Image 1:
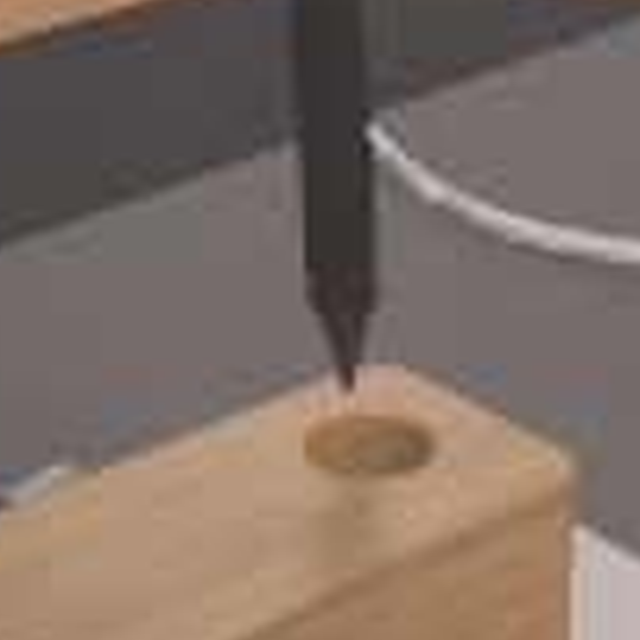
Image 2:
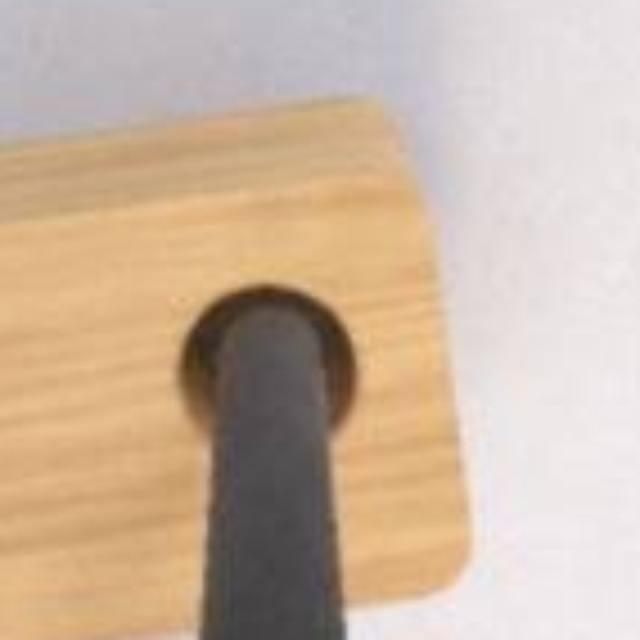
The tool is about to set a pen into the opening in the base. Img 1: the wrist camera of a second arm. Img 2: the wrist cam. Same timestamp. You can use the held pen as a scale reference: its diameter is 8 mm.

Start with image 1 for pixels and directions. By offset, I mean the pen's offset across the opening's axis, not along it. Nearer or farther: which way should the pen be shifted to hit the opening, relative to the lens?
Nearer
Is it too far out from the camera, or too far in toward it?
Too far out from the camera, 3.8 mm.
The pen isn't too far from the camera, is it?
Yes, it is.
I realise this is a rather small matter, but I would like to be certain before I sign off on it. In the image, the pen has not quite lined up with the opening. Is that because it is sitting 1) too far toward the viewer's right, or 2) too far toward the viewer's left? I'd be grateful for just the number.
2
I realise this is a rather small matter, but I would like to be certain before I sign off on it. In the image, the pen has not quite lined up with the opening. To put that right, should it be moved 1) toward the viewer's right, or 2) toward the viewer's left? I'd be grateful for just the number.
1
